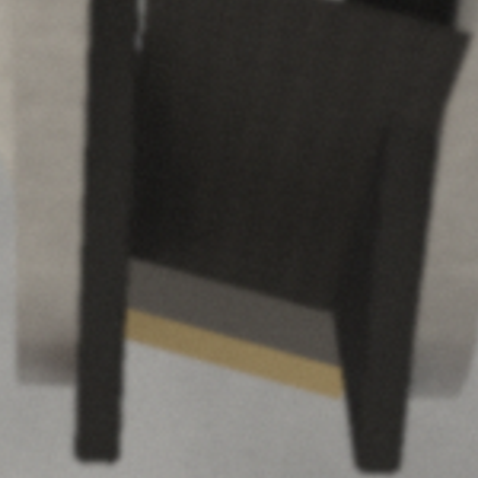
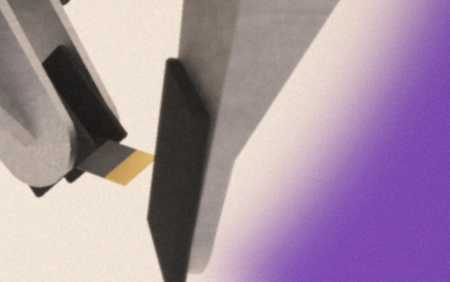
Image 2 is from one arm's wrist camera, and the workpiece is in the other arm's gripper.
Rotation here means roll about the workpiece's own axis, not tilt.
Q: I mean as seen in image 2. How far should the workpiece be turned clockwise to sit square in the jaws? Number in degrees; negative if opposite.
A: 14
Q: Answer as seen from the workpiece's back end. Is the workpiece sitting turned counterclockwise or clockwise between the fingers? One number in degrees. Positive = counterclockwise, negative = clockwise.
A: -14
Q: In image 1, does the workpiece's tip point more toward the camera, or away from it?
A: Away
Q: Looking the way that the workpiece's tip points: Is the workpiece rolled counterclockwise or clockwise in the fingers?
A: Clockwise
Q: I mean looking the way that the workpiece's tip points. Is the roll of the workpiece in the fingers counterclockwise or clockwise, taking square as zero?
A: Clockwise
